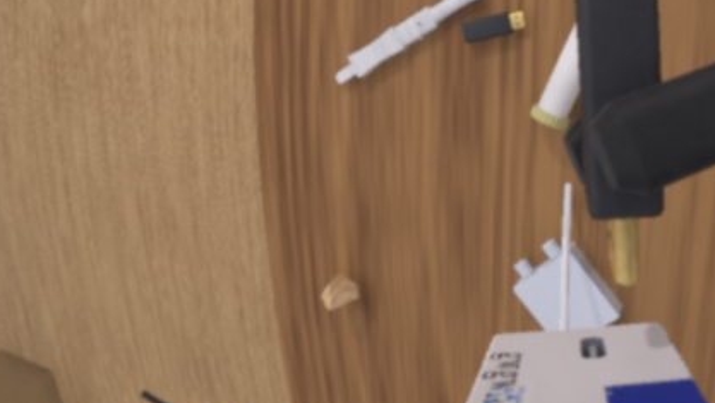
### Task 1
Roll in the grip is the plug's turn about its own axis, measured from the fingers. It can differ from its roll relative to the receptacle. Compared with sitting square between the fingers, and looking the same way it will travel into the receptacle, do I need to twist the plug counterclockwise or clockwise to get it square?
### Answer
counterclockwise
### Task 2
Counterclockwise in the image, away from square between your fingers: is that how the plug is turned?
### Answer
No
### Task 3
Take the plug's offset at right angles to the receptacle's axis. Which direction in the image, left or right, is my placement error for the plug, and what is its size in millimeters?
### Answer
Right, 4 mm
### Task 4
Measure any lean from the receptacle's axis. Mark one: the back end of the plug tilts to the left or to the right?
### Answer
right
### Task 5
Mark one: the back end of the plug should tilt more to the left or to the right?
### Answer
left
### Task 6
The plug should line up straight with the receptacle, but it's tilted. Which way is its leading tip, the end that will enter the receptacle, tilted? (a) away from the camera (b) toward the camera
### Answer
a
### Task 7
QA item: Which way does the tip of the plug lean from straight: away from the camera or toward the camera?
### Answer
The tip leans 12° away from the camera.
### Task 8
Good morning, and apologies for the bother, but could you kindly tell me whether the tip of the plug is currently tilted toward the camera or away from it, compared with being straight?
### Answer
Away
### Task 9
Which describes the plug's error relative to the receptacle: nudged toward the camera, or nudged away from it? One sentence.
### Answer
It's nudged toward the camera.
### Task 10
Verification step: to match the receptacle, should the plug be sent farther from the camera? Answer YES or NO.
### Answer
YES
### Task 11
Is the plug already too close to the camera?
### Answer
Yes
